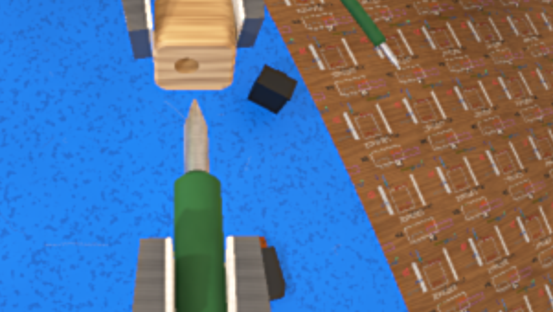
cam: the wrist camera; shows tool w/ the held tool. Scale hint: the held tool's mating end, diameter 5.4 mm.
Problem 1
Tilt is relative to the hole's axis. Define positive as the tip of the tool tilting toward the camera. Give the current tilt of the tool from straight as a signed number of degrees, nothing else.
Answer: -4
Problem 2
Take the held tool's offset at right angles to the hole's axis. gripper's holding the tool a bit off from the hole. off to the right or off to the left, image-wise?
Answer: to the right
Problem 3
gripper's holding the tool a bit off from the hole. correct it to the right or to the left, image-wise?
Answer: to the left
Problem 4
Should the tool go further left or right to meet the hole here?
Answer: left
